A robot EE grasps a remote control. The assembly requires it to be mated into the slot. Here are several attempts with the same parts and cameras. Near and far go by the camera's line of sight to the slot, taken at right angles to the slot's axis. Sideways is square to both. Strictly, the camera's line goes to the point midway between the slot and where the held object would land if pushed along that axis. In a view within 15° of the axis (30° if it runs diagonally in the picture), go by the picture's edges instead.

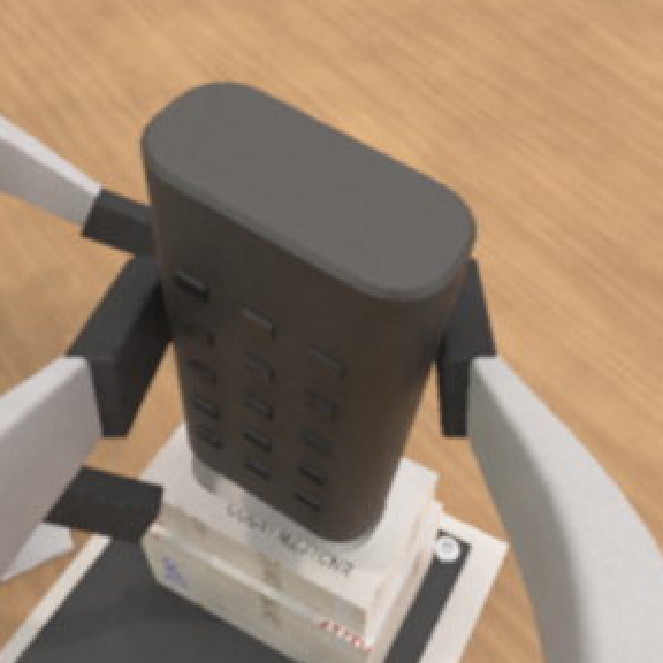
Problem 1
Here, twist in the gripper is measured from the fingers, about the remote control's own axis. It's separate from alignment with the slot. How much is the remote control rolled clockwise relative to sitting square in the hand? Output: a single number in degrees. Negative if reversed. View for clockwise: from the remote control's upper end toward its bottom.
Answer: 30
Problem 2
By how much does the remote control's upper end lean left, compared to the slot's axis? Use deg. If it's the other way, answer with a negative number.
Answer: -3
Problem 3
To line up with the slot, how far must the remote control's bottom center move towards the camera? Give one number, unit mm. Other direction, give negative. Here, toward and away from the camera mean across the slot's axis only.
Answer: -3.5
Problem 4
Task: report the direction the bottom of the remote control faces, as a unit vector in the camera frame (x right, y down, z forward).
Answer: [-0.13, 0.59, 0.80]

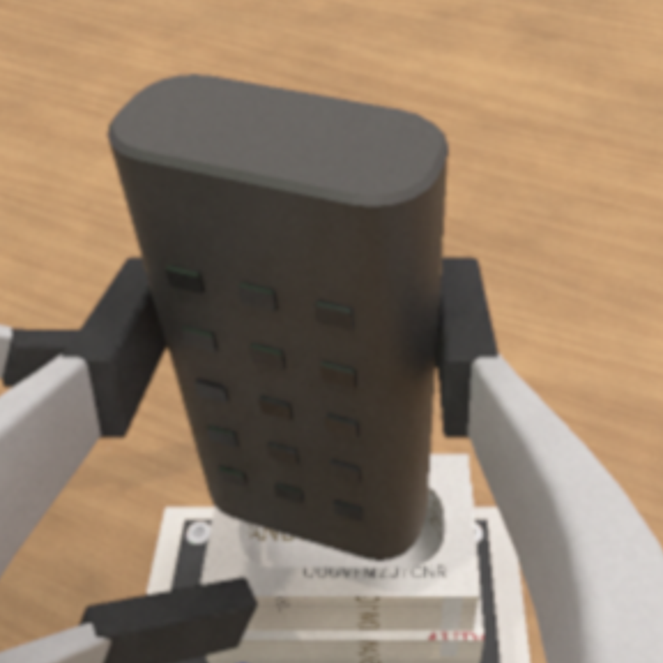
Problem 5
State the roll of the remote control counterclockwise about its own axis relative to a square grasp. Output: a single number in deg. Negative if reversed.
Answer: -18
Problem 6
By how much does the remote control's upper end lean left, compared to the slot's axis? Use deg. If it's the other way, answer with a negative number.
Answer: 0
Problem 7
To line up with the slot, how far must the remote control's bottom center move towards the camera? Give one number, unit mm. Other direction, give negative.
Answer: -5.2
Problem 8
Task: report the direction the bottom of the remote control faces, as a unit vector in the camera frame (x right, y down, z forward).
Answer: [0.00, 0.72, 0.69]

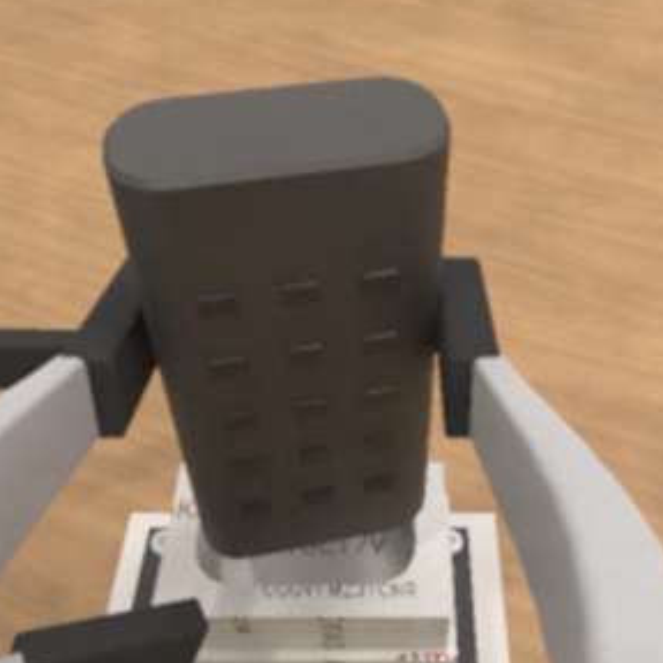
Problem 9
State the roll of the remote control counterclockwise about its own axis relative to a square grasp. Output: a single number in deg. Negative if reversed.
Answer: 13
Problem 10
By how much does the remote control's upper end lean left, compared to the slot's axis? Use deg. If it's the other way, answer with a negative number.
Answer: -1
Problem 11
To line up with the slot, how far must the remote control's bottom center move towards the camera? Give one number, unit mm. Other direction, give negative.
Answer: 0.5
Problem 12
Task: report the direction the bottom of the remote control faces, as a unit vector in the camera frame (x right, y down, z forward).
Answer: [-0.01, 0.74, 0.67]

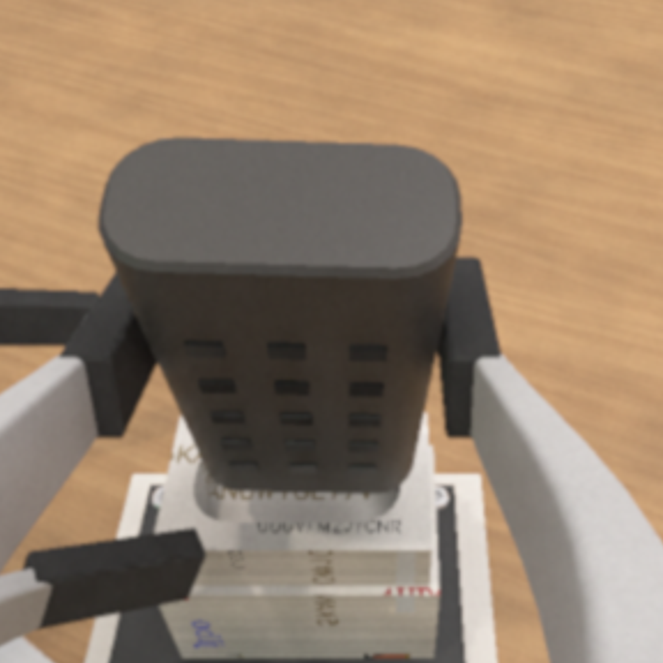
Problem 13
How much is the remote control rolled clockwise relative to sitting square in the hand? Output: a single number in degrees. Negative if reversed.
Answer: 0
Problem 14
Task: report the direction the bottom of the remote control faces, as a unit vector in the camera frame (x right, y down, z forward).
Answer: [-0.04, 0.53, 0.85]

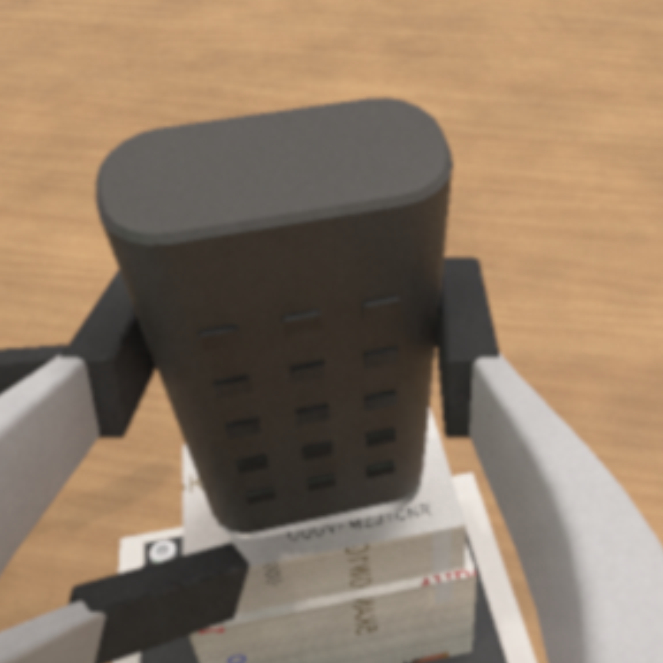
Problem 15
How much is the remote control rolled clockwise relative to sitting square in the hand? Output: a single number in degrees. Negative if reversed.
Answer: -13
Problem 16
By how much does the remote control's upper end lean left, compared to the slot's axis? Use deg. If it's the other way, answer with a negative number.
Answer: 0
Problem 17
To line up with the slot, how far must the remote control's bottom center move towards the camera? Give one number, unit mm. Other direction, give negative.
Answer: -5.4
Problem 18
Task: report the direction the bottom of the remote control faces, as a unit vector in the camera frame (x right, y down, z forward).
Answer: [-0.01, 0.64, 0.77]

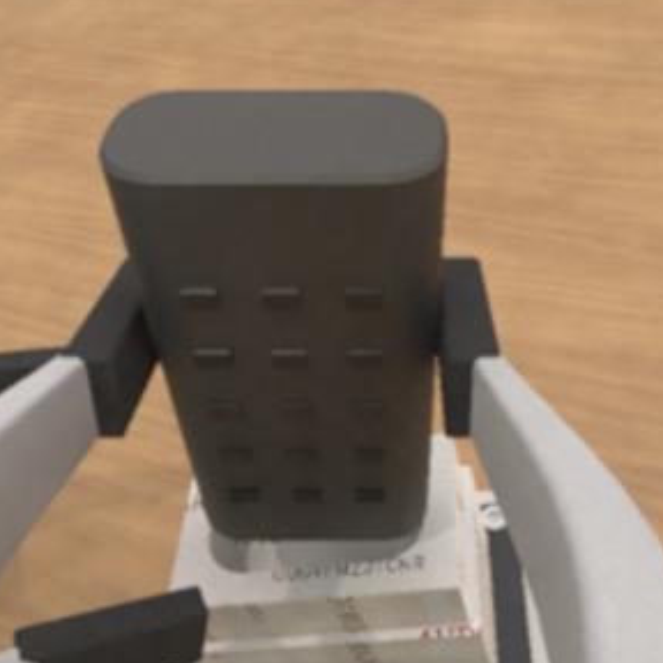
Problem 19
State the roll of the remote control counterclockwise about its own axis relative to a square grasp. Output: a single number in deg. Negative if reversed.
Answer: 0
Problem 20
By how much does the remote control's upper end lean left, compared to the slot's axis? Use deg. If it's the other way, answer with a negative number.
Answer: -10
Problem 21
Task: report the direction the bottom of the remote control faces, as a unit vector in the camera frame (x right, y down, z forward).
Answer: [0.00, 0.72, 0.69]

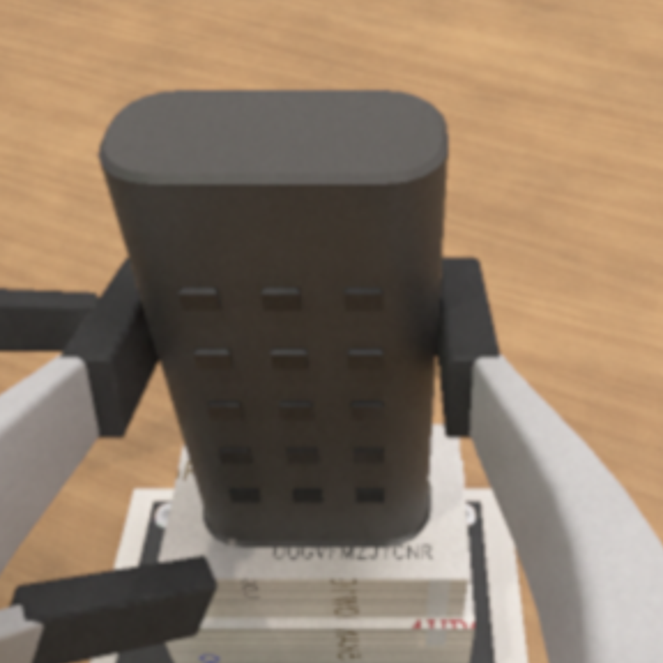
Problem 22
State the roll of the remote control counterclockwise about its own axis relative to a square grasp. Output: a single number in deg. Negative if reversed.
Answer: 0
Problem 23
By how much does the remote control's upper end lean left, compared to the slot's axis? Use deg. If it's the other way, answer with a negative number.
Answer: 0
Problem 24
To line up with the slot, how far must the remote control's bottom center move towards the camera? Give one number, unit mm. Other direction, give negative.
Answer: 0.0
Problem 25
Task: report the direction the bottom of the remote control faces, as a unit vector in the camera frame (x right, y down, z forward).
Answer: [0.00, 0.72, 0.69]
